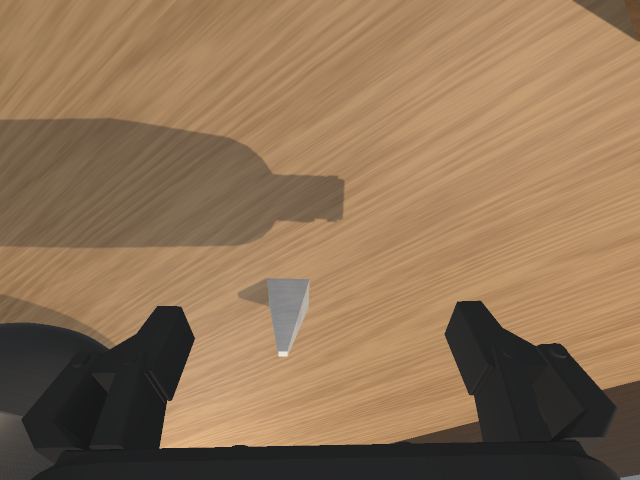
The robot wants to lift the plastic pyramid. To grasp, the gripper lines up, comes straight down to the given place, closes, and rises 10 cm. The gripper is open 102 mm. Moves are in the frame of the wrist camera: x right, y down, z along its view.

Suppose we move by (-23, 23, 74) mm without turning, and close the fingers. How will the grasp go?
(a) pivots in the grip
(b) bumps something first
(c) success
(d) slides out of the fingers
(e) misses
c

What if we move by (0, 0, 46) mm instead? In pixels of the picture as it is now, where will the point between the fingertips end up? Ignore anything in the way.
(319, 297)

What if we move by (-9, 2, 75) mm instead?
(306, 292)

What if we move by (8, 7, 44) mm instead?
(334, 311)

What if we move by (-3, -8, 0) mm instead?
(313, 299)

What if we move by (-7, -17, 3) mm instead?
(302, 276)

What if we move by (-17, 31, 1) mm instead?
(277, 399)

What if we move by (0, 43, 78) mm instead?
(319, 354)
